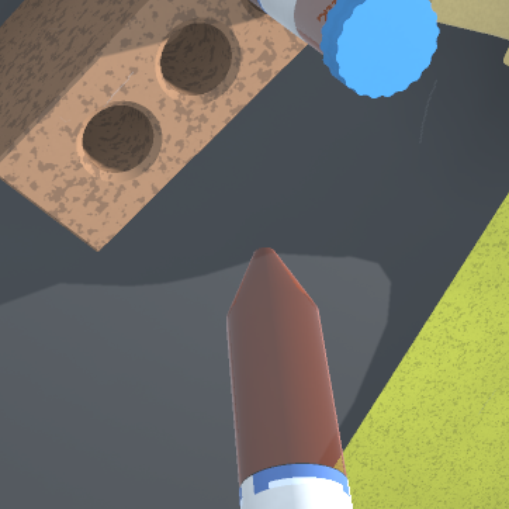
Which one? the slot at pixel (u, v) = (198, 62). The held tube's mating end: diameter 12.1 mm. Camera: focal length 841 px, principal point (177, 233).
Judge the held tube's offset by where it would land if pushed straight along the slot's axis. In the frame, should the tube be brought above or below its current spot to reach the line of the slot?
Above
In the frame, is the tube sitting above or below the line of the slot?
Below
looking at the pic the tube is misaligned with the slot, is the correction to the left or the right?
to the right
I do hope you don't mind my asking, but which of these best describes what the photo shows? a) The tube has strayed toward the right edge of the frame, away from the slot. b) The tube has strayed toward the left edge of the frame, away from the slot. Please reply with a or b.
b
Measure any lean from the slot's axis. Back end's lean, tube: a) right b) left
b
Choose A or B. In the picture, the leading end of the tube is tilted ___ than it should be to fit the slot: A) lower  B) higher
B
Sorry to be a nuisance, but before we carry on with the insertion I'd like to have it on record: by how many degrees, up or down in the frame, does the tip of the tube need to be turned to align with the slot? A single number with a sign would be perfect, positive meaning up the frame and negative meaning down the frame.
-19°
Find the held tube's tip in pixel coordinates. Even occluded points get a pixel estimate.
(264, 254)
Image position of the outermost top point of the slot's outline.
(199, 25)
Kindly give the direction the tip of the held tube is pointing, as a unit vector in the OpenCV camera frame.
[-0.03, -0.75, 0.66]
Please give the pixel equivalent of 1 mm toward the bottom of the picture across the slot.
5.5
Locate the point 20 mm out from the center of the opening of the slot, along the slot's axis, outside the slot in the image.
(235, 102)
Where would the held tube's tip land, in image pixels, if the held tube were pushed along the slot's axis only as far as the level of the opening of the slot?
(178, 132)
